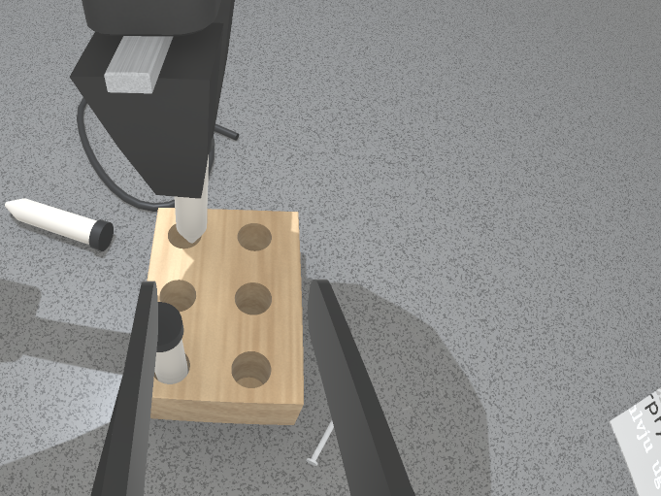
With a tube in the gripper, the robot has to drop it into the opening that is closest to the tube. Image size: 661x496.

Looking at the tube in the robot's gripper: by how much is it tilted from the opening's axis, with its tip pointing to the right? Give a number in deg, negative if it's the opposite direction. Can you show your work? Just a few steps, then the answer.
Tip at [191, 239]
30 mm back along its center line: [191, 202]
If it were straight, that would be at [187, 199]
The difference has a component of 3.3 px to the right
At about 2.34 px/mm, that's 3.3 / 2.34 = 1.4 mm
Its tail end leans asin(1.4 / 30) = 3° that way, so its tip points to the left
Answer: -3
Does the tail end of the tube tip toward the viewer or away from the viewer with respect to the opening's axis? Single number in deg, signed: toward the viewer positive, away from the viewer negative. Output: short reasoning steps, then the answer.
If it were straight, the tube would be seen about 36° from end-on
It's seen about 32° from end-on
Its tail end leans 36 - 32 = 4° toward the viewer, so its tip points away from the viewer
Answer: 4
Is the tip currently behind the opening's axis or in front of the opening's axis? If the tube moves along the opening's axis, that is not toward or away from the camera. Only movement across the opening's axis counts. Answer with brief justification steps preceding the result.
Tip at [191, 239], opening at [184, 234]
Gap along the axis ≈ 0.3 mm
Pushed straight in, it lands at [191, 240]
Its miss has a component of 6.5 px toward the viewer
Scale that way ≈ 1.69 px/mm
Offset = 6.5 / 1.69 = 3.8 mm
Answer: In front
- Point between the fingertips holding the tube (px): [185, 170]
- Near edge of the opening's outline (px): [186, 248]
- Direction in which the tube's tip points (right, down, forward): [-0.02, 0.51, 0.86]
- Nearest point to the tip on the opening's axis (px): [184, 234]
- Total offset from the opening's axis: 4.9 mm
